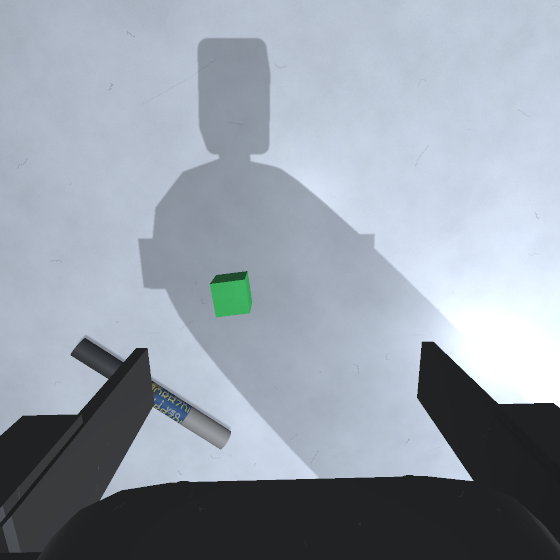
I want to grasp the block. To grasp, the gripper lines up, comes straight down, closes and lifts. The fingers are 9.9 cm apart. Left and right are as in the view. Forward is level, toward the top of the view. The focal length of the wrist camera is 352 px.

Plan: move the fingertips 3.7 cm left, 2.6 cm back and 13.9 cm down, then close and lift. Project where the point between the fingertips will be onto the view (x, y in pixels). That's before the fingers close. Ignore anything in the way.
(232, 312)

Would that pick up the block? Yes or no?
Yes

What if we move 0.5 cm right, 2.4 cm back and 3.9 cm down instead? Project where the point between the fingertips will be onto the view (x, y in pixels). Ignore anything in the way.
(292, 375)

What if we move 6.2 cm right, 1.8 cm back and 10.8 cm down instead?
(371, 316)
